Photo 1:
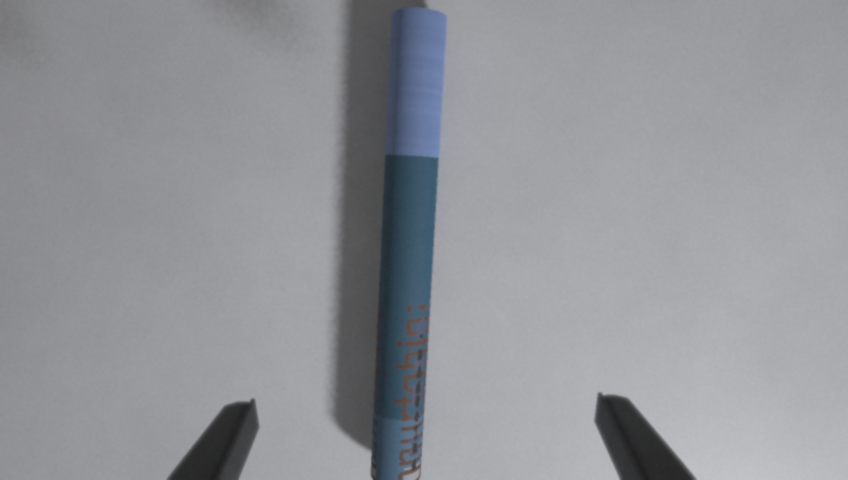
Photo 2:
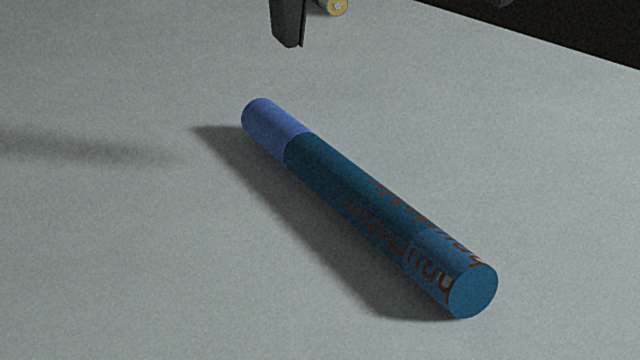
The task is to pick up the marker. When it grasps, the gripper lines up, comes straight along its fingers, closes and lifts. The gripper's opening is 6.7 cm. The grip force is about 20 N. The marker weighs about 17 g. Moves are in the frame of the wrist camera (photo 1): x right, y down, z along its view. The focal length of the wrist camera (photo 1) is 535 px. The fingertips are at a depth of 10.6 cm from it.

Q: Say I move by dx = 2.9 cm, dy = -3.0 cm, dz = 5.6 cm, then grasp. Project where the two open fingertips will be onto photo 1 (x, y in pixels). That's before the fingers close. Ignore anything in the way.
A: (412, 252) and (633, 248)

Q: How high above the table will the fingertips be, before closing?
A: 0.8 cm

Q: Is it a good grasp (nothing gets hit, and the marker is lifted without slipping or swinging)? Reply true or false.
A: false

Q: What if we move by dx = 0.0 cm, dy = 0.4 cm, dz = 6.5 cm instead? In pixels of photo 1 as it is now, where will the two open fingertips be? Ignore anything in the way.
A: (320, 361) and (530, 357)
